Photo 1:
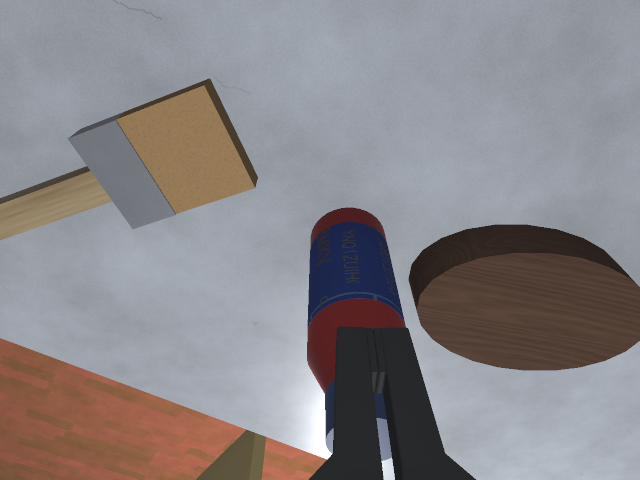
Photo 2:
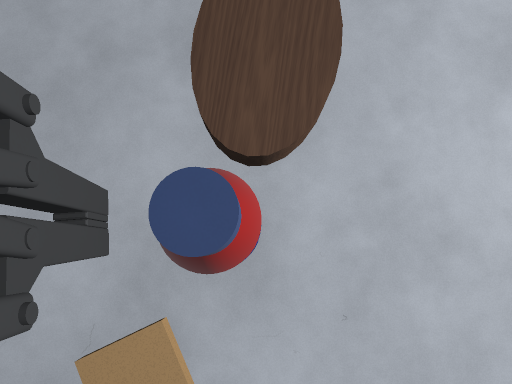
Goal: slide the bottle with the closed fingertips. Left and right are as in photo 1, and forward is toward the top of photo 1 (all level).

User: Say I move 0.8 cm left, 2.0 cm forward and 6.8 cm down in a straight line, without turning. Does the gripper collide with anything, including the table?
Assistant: No.
